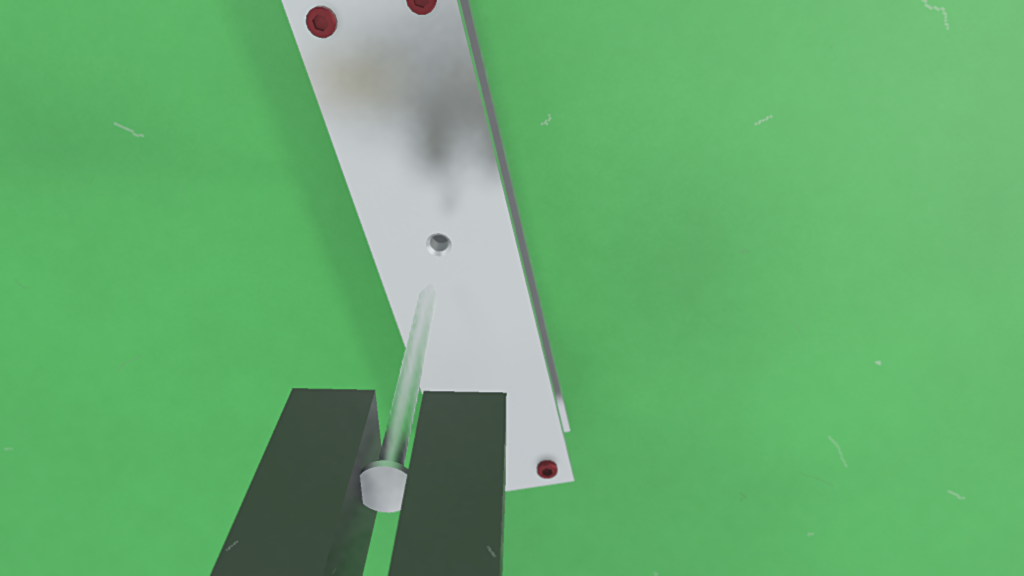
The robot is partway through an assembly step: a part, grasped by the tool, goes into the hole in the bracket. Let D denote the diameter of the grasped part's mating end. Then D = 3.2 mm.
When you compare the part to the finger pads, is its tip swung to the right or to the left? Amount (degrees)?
1° left

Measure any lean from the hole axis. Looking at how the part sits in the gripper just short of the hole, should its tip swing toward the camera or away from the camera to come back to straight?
Its tip should swing 3° toward the camera.

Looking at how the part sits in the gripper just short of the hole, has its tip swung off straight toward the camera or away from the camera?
Its tip has swung 3° away from the camera.

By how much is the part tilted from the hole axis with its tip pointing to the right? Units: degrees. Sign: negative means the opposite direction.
0

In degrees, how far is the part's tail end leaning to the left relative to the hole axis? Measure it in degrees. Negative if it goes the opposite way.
0

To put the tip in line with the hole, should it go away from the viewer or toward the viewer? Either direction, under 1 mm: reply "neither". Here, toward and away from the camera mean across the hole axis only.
neither

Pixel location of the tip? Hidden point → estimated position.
x=430, y=284

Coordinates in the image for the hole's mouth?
x=438, y=244

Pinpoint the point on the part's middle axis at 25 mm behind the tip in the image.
x=413, y=361

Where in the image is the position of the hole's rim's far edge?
x=436, y=253

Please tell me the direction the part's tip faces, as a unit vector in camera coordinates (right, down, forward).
[0.00, -0.46, 0.89]

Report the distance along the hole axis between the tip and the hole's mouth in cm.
1.54 cm

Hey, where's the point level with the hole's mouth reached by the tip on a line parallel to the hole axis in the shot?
x=439, y=245
